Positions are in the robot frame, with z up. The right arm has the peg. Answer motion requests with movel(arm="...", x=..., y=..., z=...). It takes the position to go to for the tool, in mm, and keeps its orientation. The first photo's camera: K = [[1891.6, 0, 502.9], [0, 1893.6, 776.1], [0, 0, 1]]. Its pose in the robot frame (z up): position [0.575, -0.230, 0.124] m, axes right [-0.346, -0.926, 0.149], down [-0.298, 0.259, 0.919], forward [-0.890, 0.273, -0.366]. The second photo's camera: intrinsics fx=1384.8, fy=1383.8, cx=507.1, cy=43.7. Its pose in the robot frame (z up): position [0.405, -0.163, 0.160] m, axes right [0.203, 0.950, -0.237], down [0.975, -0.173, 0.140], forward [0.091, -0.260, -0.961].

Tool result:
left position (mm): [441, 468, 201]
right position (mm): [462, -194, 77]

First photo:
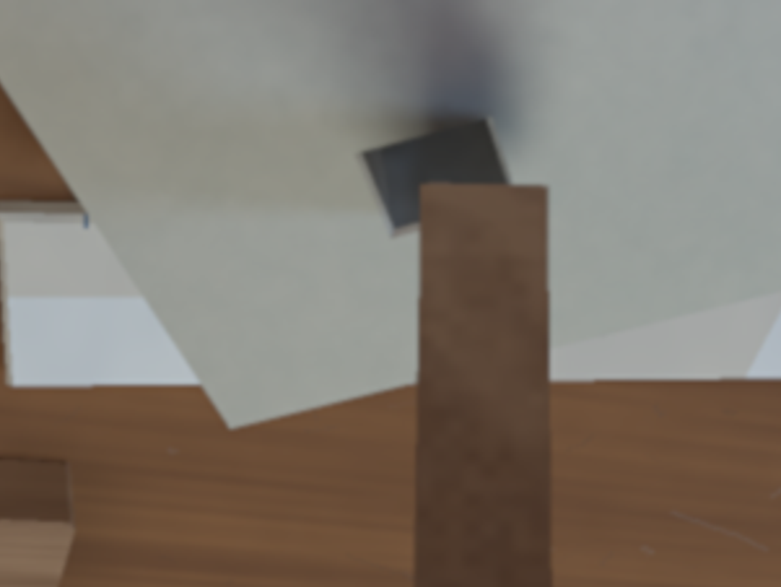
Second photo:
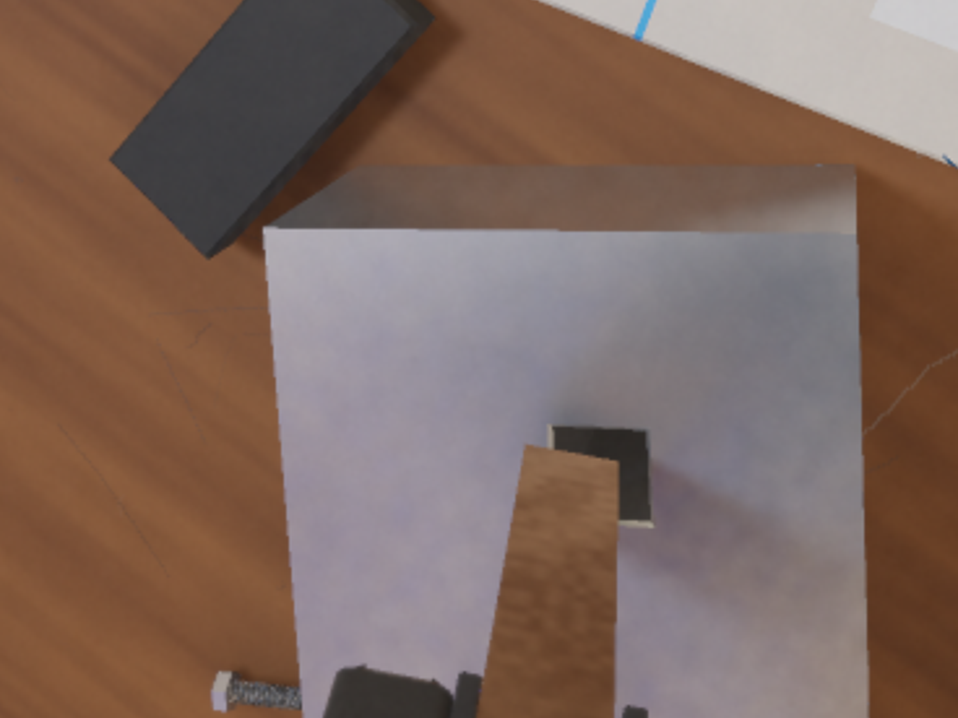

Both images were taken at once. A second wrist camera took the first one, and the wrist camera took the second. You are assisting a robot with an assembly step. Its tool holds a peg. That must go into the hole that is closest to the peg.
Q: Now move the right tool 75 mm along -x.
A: movel(arm="right", x=387, y=-194, z=77)
